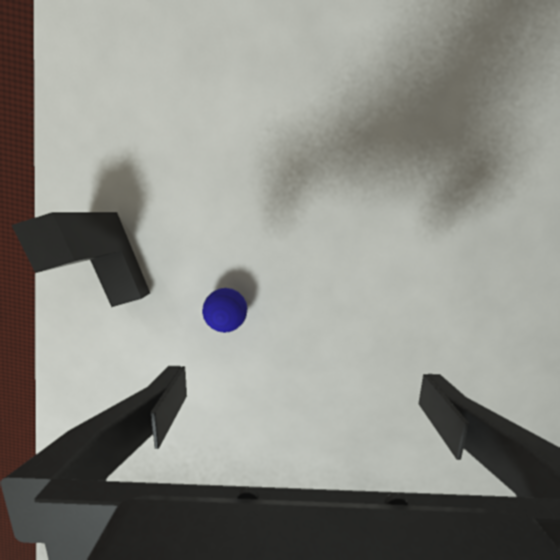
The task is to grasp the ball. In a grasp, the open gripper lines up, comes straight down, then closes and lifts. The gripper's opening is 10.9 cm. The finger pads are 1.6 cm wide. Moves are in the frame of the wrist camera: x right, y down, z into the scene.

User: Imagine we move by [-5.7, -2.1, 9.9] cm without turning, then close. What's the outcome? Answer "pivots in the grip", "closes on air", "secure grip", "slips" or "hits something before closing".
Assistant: secure grip
